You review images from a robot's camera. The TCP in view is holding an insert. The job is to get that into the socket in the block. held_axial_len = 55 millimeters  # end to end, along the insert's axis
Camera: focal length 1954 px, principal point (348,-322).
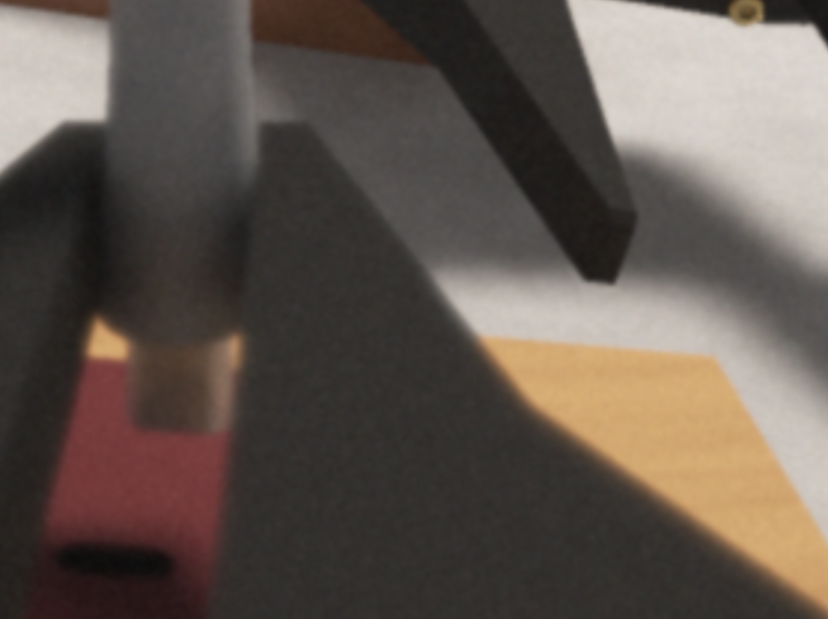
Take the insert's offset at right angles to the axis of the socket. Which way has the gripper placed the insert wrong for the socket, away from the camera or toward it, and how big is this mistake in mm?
Away from the camera, 4.0 mm.
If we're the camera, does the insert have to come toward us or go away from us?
toward us
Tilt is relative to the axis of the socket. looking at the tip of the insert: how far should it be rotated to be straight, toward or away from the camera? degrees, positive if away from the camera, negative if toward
-5°
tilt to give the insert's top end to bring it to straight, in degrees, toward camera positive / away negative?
-5°
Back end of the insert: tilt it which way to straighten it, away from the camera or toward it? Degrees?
Away from the camera, 5°
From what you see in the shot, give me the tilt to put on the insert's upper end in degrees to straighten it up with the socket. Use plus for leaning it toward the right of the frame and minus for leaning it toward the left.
6°
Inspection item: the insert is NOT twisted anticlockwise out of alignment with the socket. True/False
True
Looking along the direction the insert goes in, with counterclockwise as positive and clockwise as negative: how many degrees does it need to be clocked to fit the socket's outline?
7°
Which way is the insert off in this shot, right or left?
It's off to the right.
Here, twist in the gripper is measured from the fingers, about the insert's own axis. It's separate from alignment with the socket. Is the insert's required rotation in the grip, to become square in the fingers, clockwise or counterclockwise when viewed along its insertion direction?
Counterclockwise
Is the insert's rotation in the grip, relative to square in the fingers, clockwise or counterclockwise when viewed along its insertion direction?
Clockwise
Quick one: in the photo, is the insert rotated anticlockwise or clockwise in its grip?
It's rotated clockwise in its grip.
